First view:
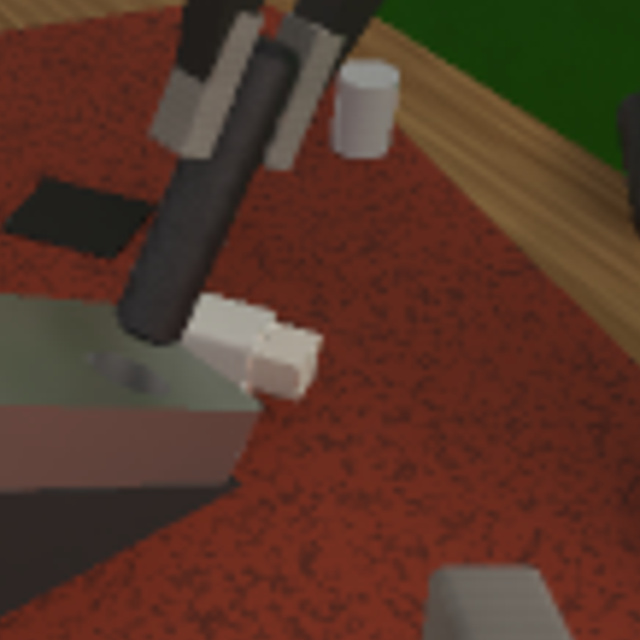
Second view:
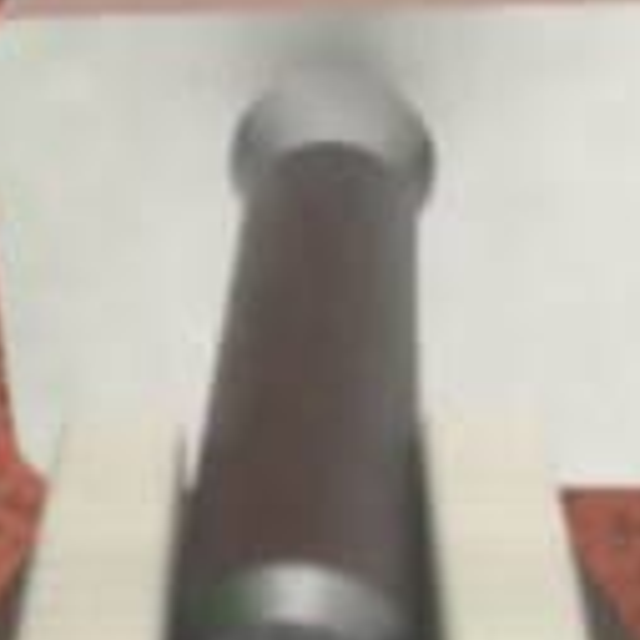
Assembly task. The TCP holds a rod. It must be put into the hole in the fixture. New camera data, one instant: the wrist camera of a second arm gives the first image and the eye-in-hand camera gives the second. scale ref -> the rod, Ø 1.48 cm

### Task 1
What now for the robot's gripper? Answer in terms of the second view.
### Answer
It's lined up and straight, so slide it straight in.
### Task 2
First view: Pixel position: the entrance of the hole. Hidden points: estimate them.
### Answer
(128, 373)
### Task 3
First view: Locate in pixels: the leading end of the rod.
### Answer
(144, 334)
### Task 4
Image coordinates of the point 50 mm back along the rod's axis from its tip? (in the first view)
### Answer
(244, 101)
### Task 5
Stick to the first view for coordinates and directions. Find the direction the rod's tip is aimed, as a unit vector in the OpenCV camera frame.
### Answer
[-0.36, 0.85, 0.38]
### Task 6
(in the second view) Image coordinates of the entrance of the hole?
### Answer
(332, 167)
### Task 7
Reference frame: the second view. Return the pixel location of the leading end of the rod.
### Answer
(330, 212)
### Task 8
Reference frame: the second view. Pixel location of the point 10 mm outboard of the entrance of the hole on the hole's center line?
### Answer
(327, 215)
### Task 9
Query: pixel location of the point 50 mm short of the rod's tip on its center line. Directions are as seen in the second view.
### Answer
(301, 566)
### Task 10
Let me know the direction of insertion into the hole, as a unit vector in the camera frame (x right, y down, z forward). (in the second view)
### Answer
[0.05, -0.47, 0.88]
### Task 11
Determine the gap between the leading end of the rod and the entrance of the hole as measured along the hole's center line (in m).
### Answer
0.0089 m
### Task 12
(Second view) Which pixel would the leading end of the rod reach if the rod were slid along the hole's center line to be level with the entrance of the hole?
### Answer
(333, 169)
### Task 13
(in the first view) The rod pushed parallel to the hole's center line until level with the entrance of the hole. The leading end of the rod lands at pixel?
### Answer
(127, 372)
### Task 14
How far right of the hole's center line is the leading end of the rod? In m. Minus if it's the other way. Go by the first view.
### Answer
-0.0002
